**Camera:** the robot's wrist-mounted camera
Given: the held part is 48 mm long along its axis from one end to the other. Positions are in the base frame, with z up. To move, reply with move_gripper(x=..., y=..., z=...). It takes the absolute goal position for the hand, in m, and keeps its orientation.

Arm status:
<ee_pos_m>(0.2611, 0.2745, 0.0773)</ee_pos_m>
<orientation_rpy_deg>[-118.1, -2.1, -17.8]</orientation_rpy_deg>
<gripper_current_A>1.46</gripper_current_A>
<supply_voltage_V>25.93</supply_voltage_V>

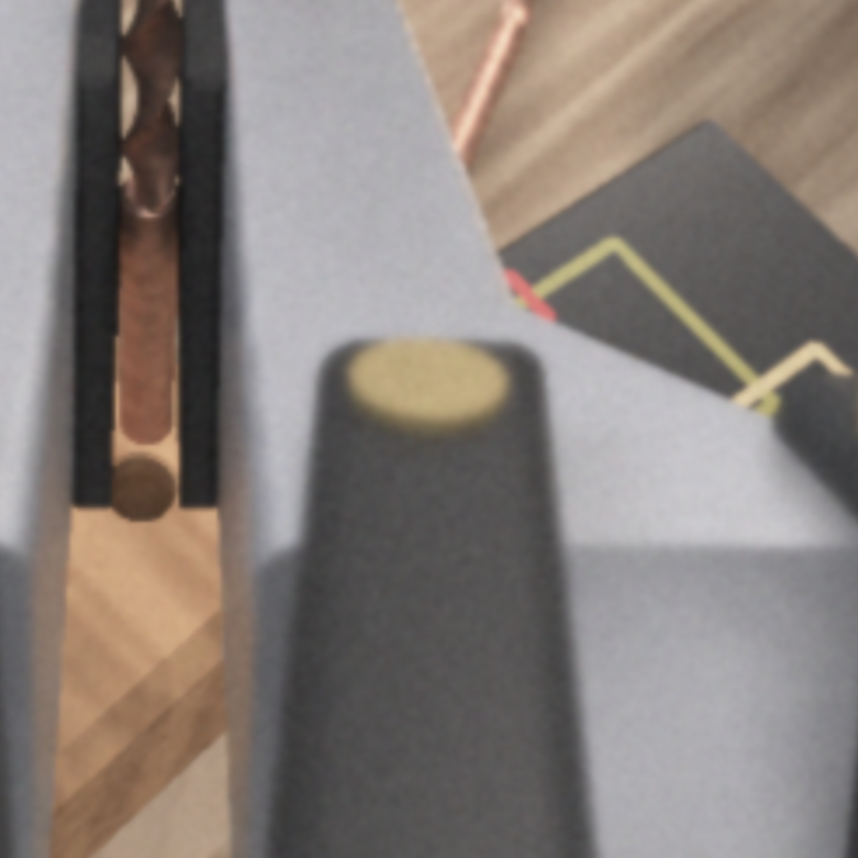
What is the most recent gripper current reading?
1.46 A
